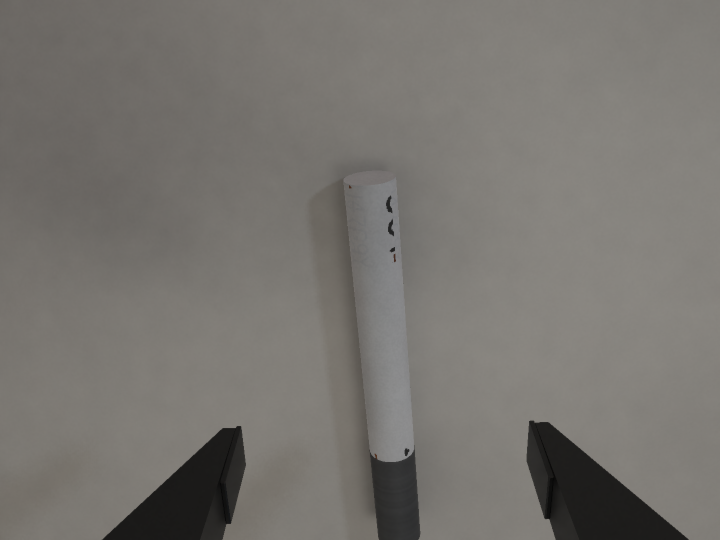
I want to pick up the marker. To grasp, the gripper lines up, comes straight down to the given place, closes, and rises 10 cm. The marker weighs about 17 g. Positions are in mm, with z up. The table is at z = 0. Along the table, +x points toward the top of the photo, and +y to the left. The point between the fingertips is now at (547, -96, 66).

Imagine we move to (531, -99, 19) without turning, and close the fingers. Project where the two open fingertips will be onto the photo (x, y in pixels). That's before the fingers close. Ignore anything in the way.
(279, 397) and (502, 392)

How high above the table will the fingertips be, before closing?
19 mm

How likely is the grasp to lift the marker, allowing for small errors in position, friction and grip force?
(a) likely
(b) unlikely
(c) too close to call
b

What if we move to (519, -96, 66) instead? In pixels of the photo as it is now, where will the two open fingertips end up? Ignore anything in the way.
(250, 530) and (517, 526)

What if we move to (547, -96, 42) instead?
(257, 395) and (510, 390)
